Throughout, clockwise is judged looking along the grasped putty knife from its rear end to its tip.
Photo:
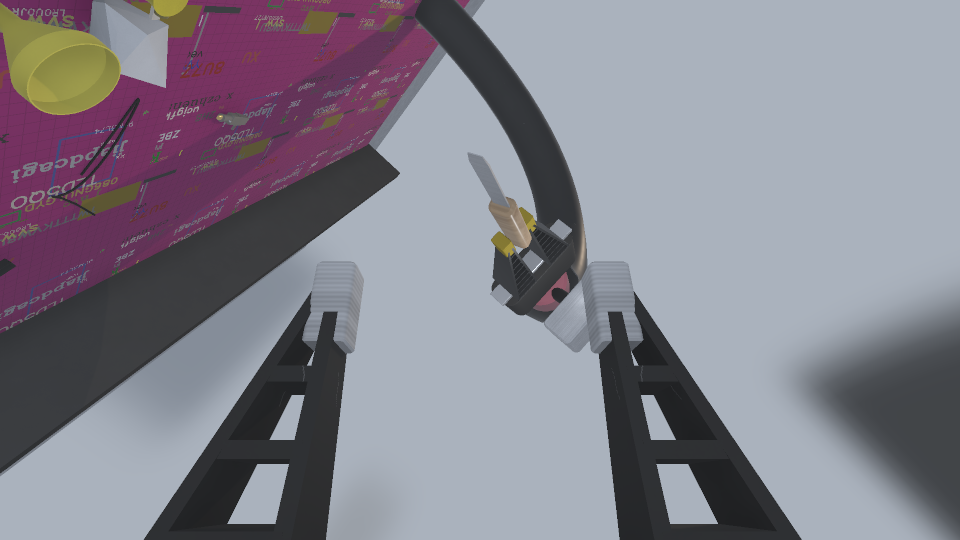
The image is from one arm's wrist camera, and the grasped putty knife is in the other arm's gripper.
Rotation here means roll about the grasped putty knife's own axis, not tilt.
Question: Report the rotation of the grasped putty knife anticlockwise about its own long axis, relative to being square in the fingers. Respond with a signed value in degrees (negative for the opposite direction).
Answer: -20
